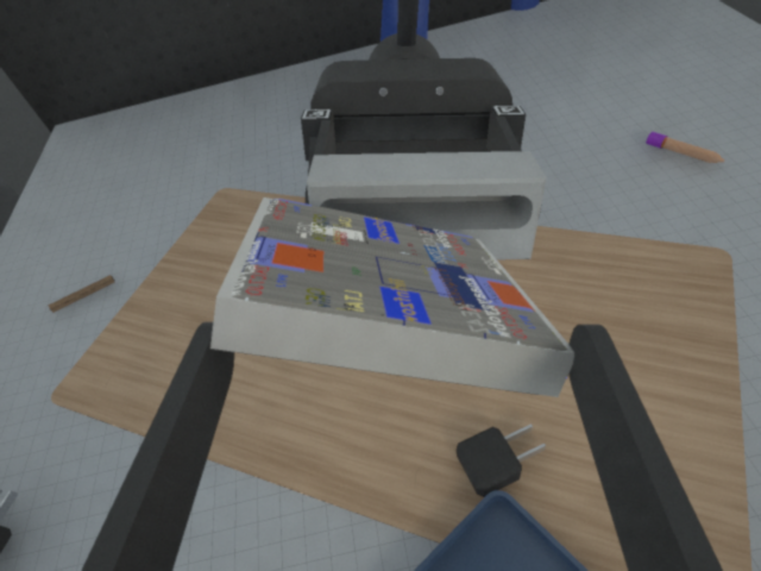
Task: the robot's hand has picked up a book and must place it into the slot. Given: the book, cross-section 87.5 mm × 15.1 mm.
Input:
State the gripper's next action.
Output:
Tilt the book's tail end 6.6° left and 12.4° farther from the camera, pivoting on its leading end. Twist it 14.8° counterclockwise, as seen from its tail end. Move the book 21.4 mm right. Then slide it straight in.
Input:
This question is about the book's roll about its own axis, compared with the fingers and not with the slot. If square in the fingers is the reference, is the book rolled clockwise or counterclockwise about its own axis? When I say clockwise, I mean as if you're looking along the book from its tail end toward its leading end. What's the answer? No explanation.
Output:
Clockwise
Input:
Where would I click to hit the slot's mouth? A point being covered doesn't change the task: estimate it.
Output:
x=425, y=214
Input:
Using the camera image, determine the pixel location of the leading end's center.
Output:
x=373, y=235
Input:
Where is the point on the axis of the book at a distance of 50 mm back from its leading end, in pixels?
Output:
x=387, y=287
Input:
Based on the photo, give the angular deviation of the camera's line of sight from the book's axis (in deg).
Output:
18.9°
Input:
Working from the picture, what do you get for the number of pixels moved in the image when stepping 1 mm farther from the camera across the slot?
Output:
2.1
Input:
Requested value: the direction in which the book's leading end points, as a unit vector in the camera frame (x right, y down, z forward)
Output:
[-0.10, -0.41, 0.91]
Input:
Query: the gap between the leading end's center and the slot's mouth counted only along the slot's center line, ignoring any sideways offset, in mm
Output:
13.8 mm
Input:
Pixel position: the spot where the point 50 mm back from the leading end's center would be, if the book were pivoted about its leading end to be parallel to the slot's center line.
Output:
x=371, y=317
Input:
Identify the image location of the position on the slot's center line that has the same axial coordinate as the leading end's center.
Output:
x=427, y=231
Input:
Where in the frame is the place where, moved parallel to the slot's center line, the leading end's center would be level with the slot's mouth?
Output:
x=374, y=218
